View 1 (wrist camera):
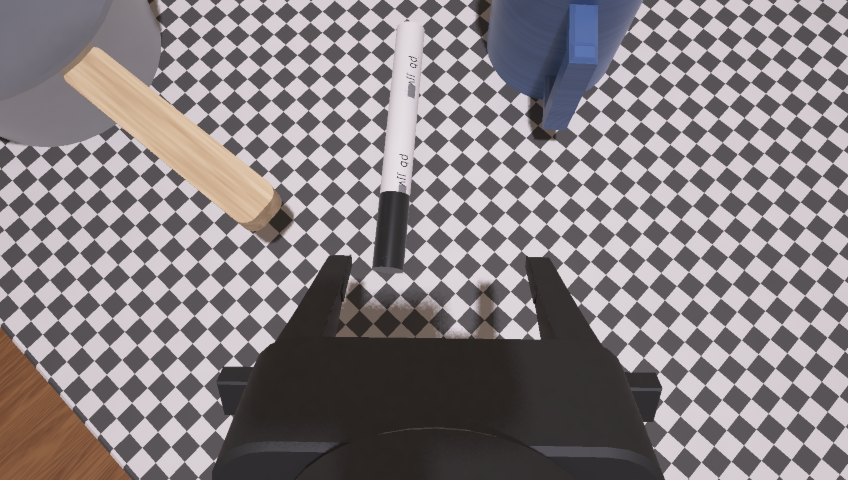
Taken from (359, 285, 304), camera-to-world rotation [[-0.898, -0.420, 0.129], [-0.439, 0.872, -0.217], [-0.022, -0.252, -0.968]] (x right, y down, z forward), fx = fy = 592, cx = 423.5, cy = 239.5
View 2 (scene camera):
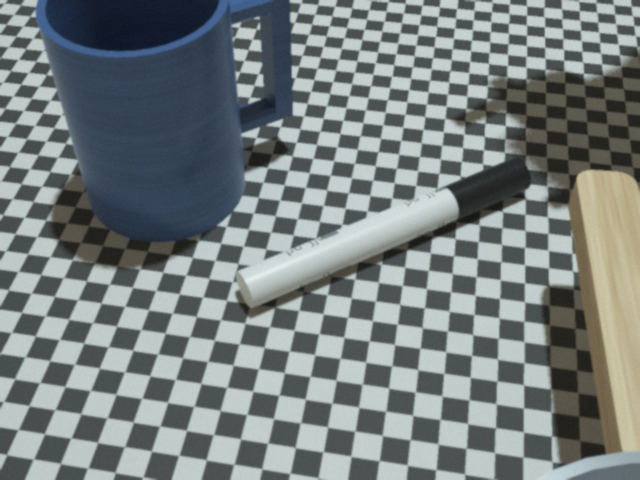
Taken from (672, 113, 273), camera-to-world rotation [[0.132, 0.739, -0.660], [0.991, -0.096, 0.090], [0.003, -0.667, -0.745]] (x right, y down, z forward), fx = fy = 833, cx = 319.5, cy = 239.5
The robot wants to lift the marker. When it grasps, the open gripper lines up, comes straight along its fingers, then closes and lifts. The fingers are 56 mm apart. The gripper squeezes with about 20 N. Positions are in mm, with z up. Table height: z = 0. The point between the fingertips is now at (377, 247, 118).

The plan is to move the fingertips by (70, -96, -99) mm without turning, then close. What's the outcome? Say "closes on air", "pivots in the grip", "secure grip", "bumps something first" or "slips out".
closes on air
